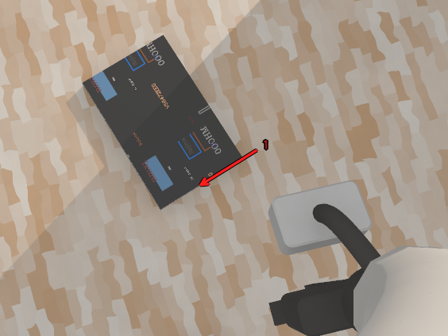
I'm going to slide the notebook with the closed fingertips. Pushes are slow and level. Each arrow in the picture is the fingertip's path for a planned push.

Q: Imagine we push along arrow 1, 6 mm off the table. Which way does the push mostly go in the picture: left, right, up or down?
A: left

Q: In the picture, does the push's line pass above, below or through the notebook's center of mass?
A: Below it

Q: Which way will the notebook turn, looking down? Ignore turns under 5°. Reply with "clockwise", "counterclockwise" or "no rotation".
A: clockwise
